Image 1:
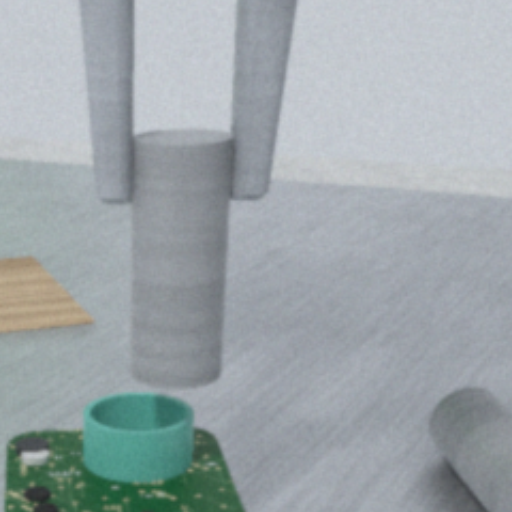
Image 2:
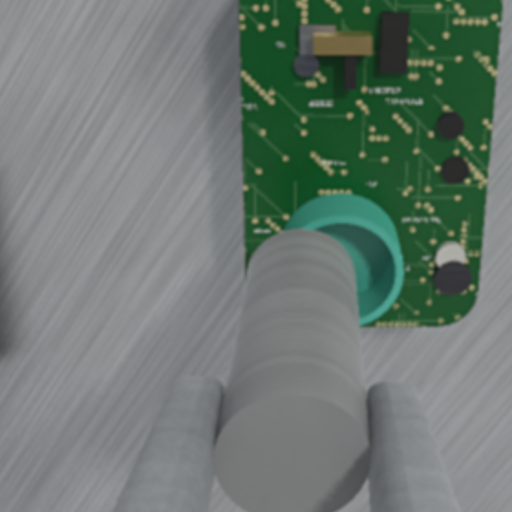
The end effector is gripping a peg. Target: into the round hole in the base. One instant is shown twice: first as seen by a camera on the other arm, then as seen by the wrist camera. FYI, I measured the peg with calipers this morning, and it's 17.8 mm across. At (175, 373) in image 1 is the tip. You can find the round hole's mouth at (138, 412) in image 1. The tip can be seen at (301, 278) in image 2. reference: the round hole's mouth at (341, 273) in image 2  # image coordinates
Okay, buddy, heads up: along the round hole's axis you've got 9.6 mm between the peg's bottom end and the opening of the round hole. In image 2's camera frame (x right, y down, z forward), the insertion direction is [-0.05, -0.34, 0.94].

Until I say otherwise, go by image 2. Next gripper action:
Move the peg 6.8 mm right and 4.1 mm farther from the camera. Then guide it straight in.
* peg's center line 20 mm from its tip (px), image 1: (178, 271)
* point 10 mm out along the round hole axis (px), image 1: (138, 365)
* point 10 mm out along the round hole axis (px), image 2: (342, 301)
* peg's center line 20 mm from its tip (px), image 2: (298, 344)
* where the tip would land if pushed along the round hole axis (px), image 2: (302, 253)
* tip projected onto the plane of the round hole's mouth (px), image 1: (174, 418)

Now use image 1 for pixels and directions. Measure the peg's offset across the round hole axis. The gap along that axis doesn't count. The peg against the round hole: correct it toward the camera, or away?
away
